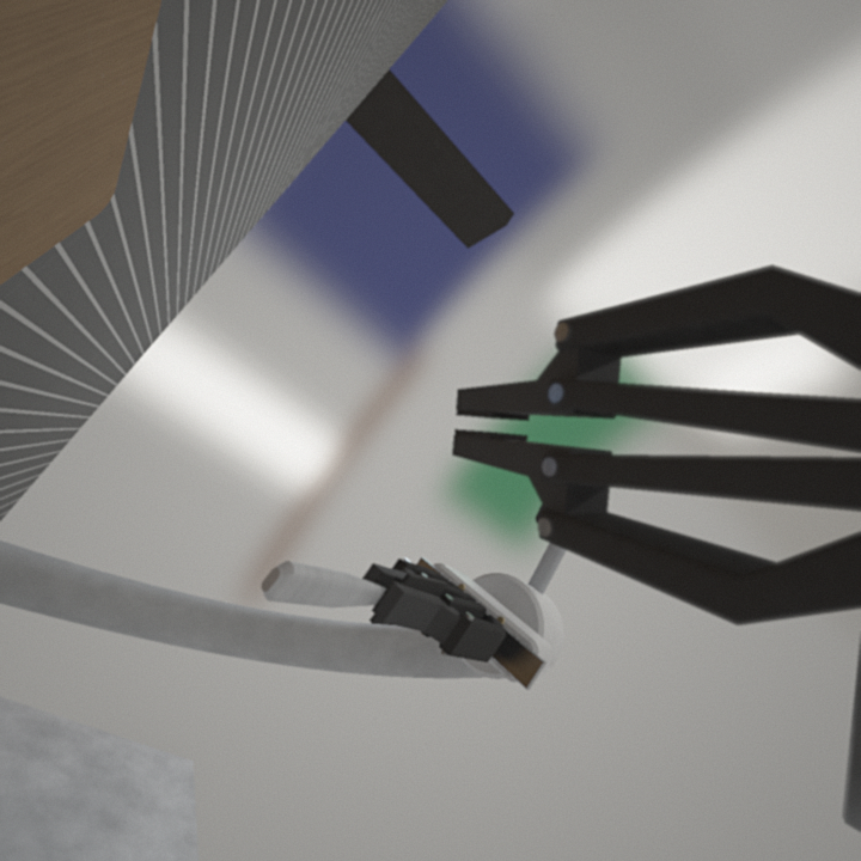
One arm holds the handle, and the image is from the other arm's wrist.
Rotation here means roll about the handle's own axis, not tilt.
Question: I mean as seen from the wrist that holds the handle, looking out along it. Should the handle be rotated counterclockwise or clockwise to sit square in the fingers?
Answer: clockwise
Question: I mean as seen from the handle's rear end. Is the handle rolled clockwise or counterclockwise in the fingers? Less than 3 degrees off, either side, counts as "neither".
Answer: counterclockwise
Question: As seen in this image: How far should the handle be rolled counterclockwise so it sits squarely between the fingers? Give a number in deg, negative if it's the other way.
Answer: 7
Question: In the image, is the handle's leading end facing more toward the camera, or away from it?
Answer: toward
